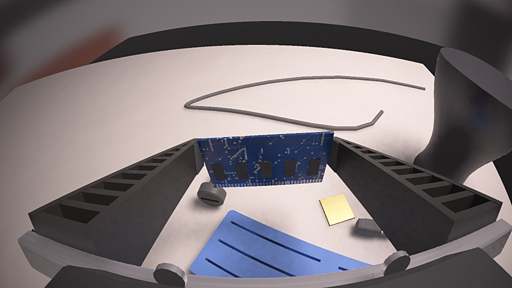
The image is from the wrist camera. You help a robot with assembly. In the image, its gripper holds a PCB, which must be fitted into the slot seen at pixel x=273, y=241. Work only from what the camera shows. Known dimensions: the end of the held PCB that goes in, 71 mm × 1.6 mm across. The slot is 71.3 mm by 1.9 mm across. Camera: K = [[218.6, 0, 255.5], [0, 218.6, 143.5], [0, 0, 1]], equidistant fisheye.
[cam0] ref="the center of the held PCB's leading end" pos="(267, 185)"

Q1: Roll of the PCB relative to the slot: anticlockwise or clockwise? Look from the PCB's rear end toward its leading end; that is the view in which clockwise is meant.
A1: Anticlockwise
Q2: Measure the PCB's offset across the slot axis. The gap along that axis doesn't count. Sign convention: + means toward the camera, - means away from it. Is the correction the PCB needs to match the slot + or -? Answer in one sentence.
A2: The correction is +.
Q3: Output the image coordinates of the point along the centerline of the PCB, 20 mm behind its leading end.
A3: (266, 165)
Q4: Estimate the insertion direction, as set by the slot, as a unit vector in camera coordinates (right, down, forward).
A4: [0.07, 0.71, 0.70]
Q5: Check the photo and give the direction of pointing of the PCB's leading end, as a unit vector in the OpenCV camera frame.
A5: [0.07, 0.71, 0.70]
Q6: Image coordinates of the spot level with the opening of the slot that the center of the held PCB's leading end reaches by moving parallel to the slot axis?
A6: (269, 208)
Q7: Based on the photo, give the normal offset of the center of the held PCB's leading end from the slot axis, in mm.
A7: 28
